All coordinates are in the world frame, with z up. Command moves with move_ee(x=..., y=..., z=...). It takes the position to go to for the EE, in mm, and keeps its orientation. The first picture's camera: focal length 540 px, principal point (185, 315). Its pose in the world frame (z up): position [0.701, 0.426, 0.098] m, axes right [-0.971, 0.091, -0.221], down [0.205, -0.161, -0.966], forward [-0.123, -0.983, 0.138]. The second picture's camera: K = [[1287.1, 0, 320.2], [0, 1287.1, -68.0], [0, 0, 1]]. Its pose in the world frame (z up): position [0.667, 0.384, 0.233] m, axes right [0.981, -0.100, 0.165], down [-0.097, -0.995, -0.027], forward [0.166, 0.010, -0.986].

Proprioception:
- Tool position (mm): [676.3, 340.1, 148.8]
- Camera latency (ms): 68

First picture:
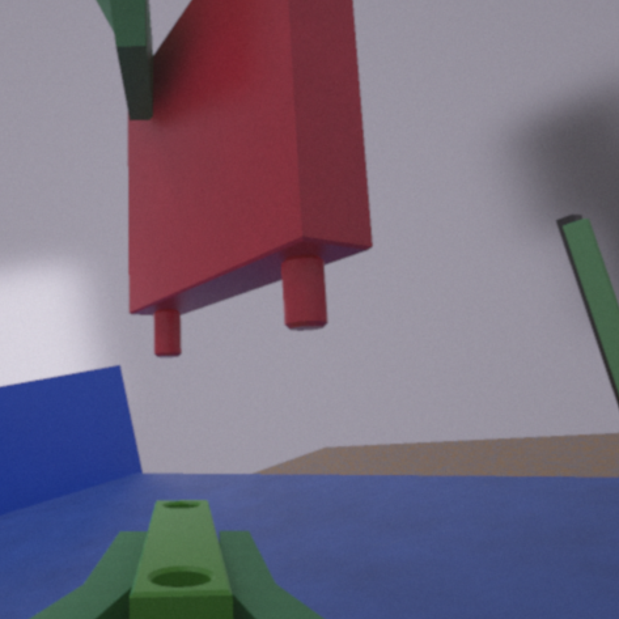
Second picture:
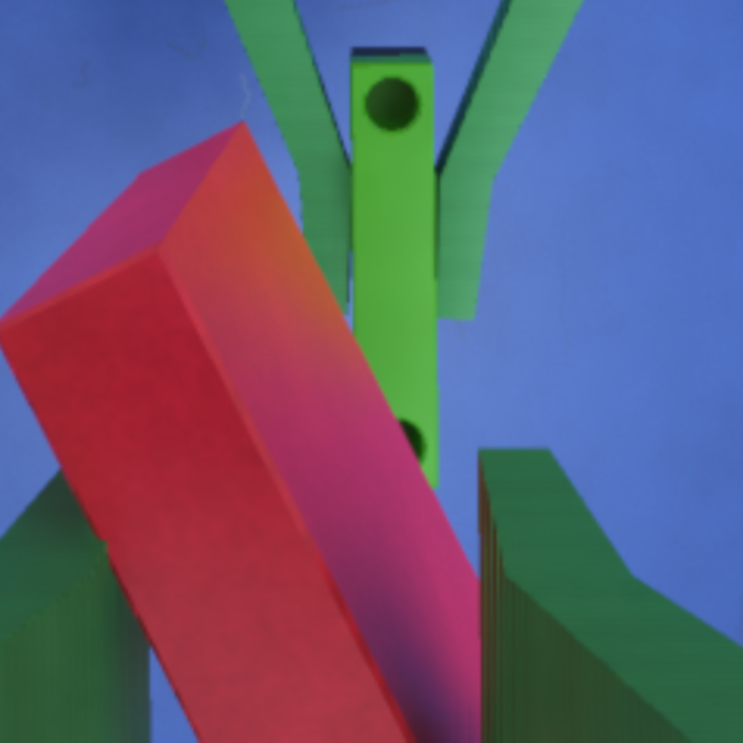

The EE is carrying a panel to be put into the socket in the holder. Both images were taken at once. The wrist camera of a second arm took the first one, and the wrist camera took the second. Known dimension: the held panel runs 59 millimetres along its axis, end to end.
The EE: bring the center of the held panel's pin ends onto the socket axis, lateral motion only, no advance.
move_ee(x=683.6, y=342.4, z=150.3)
